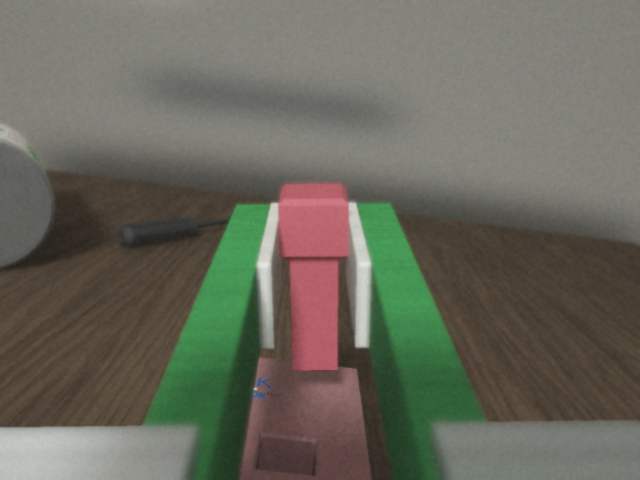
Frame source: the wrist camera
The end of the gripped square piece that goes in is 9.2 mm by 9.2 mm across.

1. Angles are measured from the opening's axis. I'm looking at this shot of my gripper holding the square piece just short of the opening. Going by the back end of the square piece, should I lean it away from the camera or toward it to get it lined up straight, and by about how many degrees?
Away from the camera, 8°
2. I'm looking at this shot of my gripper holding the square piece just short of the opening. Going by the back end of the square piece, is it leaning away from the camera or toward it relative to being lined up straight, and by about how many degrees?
Toward the camera, 8°
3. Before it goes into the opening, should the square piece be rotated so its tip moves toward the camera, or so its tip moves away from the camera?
It should be rotated so its tip moves toward the camera.
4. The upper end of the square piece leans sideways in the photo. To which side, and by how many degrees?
Left, 7°
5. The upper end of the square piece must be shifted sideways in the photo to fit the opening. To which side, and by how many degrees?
Right, 7°
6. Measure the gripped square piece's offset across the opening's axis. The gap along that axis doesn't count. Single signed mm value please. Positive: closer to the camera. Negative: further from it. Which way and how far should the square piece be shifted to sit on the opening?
21
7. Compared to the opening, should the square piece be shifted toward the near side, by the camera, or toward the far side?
Toward the near side, 21 mm.
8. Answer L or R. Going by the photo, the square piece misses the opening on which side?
R
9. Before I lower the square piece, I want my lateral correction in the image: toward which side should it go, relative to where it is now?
The left.
